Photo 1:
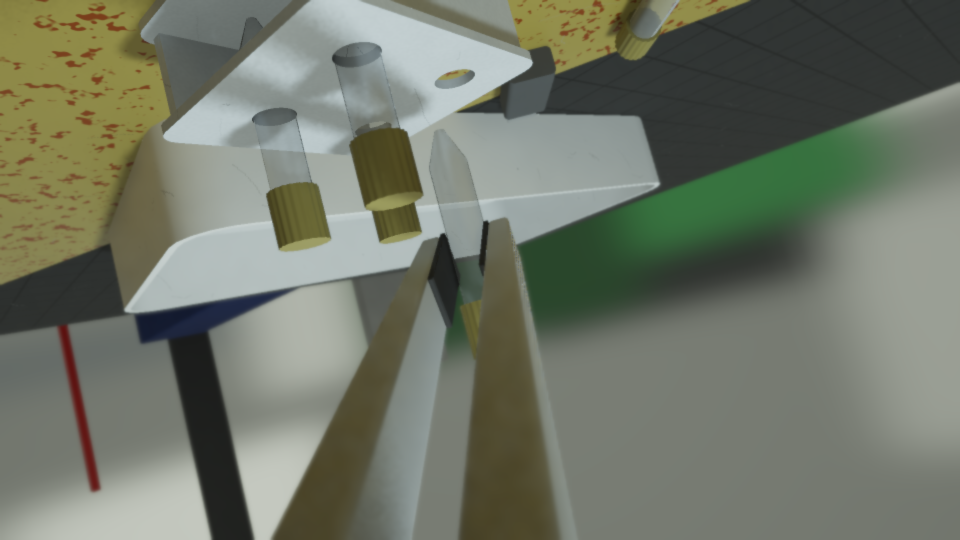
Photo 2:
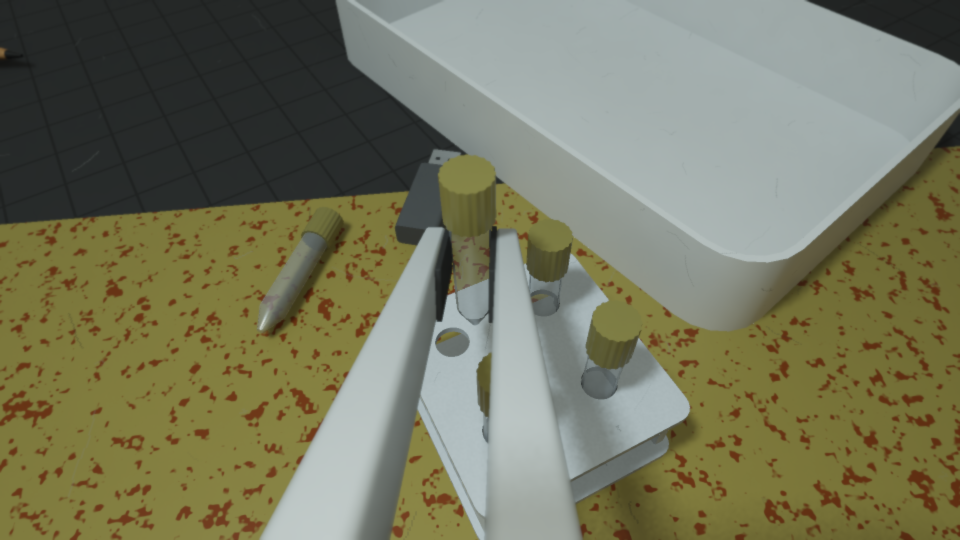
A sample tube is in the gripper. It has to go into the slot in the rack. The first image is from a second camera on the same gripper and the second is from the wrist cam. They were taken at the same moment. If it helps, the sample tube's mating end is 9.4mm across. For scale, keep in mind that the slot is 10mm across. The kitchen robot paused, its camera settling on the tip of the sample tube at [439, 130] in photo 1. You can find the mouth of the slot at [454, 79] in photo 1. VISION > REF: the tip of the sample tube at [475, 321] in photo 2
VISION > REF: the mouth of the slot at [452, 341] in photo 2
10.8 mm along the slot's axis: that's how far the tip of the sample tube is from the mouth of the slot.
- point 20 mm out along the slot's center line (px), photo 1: [476, 158]
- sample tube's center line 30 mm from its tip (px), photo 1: [471, 251]
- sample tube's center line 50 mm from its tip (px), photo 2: [467, 189]
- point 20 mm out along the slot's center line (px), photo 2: [448, 301]
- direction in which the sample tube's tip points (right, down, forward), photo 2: [0.02, 0.62, 0.79]
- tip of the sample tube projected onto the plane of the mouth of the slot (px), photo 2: [476, 342]
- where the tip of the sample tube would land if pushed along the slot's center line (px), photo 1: [427, 88]
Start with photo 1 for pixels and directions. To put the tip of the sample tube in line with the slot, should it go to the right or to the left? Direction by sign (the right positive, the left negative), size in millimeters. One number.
7
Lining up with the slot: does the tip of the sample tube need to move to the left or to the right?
right
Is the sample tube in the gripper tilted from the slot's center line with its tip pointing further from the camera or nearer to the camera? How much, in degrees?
further, 1 degree
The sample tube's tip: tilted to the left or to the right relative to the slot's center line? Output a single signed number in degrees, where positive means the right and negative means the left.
0
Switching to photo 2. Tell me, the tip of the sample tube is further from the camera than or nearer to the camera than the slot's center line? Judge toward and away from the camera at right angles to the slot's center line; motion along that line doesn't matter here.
nearer
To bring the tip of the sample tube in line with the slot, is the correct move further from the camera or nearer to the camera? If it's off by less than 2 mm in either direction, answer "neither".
neither
